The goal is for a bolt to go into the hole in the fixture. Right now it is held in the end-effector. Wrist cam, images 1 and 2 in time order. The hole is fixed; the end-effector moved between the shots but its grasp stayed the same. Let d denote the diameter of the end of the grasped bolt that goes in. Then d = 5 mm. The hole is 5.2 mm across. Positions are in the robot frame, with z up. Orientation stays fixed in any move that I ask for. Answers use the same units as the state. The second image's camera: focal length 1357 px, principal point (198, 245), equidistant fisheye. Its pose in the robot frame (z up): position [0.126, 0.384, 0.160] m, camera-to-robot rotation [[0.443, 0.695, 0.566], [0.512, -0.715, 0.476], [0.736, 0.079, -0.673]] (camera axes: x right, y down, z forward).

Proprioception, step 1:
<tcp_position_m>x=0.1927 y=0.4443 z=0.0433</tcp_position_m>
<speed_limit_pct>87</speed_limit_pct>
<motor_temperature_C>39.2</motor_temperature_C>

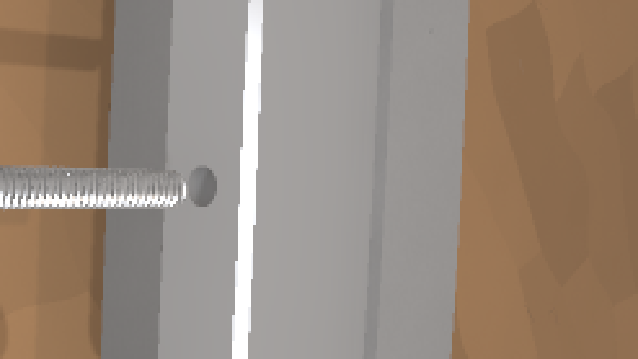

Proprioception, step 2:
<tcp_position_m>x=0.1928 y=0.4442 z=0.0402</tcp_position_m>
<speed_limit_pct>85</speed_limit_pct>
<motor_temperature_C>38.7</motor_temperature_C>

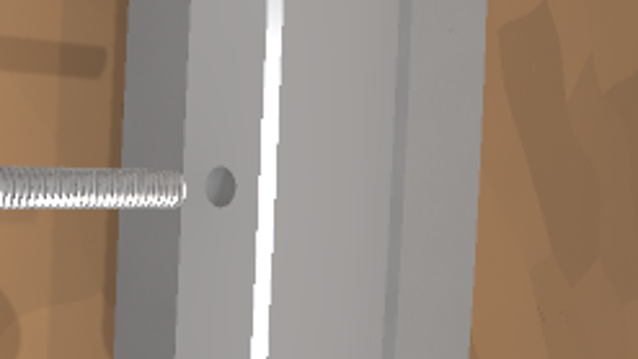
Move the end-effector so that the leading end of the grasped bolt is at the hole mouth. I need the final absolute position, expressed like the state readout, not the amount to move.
x=0.1956 y=0.4479 z=0.0439
